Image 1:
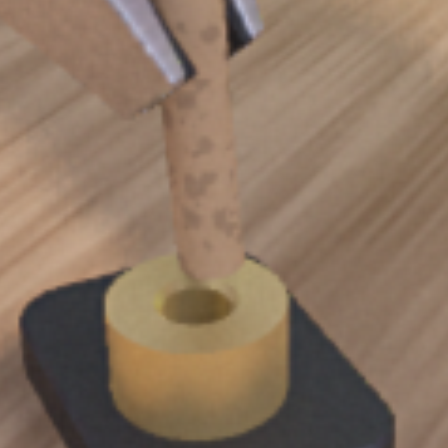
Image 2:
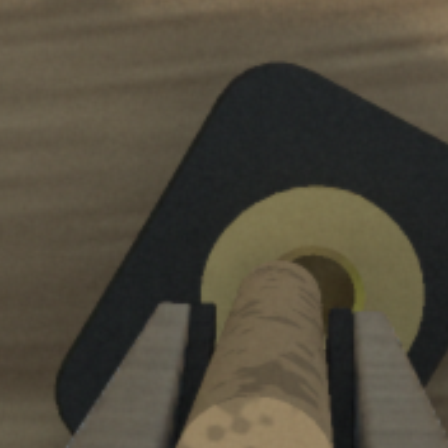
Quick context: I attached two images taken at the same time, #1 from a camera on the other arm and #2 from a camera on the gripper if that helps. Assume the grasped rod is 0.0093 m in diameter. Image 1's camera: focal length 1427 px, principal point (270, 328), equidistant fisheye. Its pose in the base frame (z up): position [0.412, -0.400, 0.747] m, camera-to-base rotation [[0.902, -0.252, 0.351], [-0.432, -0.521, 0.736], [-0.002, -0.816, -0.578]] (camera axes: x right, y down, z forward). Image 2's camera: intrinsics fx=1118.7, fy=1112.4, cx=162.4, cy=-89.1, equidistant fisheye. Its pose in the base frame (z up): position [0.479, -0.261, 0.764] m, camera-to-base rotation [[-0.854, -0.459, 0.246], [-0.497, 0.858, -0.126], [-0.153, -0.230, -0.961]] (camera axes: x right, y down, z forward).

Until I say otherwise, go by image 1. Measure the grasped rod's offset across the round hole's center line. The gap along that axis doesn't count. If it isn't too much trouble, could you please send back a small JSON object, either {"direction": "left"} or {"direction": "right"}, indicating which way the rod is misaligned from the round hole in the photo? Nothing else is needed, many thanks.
{"direction": "right"}
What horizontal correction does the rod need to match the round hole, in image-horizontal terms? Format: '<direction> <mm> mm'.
left 2.3 mm
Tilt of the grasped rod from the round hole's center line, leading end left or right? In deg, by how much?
3° right
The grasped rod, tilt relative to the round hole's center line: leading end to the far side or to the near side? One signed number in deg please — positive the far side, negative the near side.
0
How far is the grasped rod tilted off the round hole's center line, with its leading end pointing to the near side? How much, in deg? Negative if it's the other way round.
0
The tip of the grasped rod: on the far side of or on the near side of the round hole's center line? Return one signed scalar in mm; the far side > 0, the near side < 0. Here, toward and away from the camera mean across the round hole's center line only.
2.7
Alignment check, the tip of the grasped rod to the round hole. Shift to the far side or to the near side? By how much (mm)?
2.7 mm to the near side
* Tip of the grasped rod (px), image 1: (211, 261)
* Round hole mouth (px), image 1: (196, 300)
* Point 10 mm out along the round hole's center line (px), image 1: (194, 239)
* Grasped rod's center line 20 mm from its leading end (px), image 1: (199, 134)
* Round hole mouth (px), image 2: (312, 297)
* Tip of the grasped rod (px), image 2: (278, 301)
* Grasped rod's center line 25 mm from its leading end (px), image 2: (272, 346)
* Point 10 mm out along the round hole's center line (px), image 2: (310, 308)
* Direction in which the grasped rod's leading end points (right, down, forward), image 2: [0.12, 0.18, 0.98]
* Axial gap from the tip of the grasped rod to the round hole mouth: 4.6 mm
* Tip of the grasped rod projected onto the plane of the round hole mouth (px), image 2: (280, 296)
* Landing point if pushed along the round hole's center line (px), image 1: (212, 288)
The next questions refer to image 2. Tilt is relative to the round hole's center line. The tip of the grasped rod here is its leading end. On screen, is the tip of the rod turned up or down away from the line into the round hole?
up
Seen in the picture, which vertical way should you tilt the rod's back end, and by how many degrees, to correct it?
Up, 3°
